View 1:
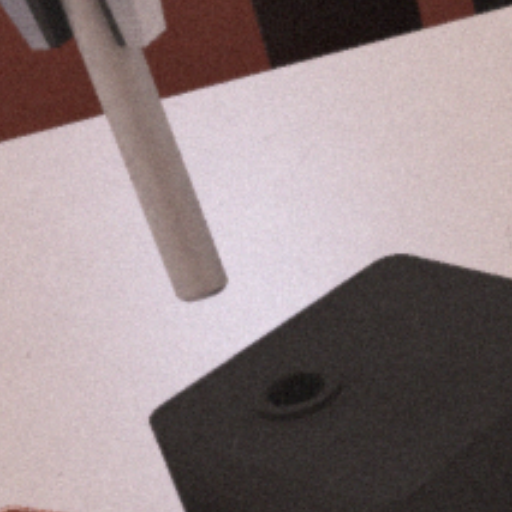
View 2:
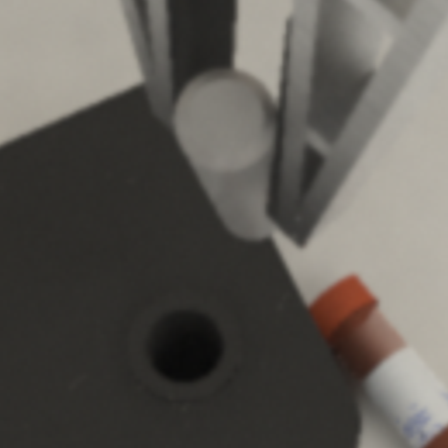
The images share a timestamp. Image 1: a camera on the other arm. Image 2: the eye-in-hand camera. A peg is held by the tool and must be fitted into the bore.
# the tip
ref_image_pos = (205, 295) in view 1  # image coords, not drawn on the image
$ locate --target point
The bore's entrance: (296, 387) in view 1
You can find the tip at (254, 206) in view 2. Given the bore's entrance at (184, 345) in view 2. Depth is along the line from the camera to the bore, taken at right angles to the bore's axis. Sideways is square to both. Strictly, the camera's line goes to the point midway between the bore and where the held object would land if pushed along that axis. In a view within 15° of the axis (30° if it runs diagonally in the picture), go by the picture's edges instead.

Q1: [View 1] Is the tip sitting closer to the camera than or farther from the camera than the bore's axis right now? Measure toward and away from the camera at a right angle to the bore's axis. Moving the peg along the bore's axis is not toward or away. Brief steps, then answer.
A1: View 1: tip at (205, 295), bore at (296, 387)
View 2: tip at (254, 206), bore at (184, 345)
Let g be the gap along the axis, d the offset away from view 1's camera, and s the offset to the right in view 1
s ≈ -12.1 mm
In view 1 it looks 25.3 mm out along the axis: 0.86 g + 0.52 d + 0.01 s = 25.3
In view 2 it looks 18.8 mm out along the axis: 0.3 g - 0.88 d + 0.37 s = 18.8
Solving: g = 37.8 mm, d = -13.6 mm
So: closer

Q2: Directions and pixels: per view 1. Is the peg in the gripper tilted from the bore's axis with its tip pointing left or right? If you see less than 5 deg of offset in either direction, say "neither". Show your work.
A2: Tip at (205, 295)
50 mm back along its center line: (120, 74)
If it were straight, that would be at (130, 83)
The difference has a component of 8.4 px left
At about 5.36 px/mm, that's 8.4 / 5.36 = 1.6 mm
Its back end leans asin(1.6 / 50) = 2° that way, so its tip points right
So: neither

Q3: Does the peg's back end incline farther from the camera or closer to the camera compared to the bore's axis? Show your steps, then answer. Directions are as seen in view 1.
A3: If it were straight, the peg would be seen about 64° from end-on
It's seen about 79° from end-on
Its back end leans 79 - 64 = 15° farther from the camera, so its tip points closer to the camera
So: farther
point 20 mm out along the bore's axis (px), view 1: (273, 318)
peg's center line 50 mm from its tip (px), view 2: (240, 164)
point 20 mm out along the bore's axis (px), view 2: (175, 311)
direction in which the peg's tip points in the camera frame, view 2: [0.07, 0.04, 1.00]
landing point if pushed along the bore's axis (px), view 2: (260, 283)
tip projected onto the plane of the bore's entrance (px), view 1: (254, 433)

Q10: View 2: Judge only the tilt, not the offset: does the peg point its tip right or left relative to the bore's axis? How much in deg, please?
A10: right, 3 deg

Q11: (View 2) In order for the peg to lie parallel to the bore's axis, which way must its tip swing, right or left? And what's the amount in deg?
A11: left, 3 deg
